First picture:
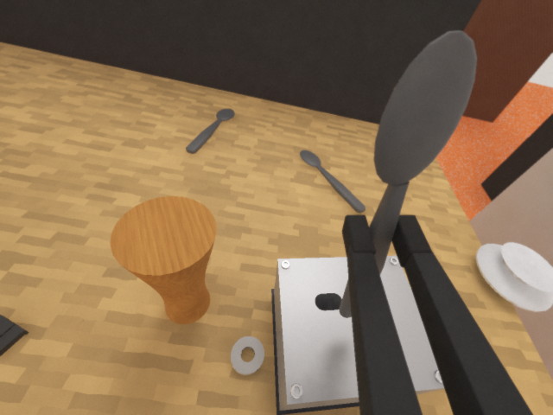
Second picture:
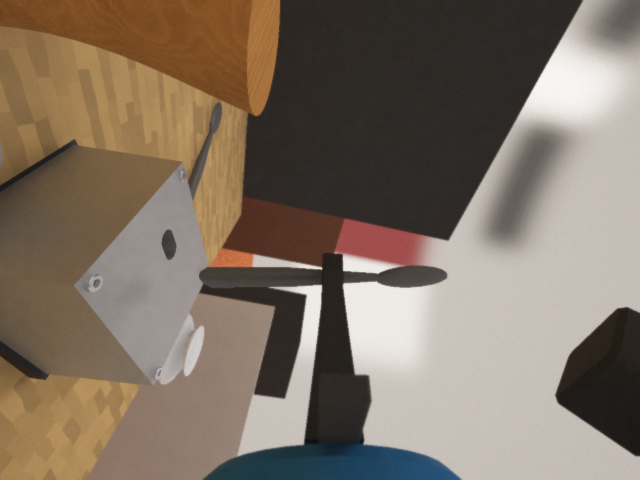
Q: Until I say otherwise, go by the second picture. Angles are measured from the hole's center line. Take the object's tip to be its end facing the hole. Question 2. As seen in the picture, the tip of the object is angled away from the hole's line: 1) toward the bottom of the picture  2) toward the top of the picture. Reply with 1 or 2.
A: 1
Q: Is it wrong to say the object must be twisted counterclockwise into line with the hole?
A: Yes
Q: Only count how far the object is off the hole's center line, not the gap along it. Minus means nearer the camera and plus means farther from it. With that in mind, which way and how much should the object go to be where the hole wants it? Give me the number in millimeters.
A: +5.4 mm
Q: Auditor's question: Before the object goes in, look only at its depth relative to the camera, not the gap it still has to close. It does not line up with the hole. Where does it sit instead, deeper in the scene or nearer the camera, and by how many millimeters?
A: Nearer the camera, 5.4 mm
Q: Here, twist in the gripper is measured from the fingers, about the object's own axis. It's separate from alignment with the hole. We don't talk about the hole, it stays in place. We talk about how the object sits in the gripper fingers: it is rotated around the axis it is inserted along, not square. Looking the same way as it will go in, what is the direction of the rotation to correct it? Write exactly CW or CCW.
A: CW
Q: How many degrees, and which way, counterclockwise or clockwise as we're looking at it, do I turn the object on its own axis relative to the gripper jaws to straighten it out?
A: 19 degrees clockwise
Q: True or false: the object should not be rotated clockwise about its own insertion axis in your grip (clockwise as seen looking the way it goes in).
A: False
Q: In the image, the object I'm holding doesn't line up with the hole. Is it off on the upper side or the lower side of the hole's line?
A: lower
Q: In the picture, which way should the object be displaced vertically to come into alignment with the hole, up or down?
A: Up
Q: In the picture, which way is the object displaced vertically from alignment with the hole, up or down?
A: Down
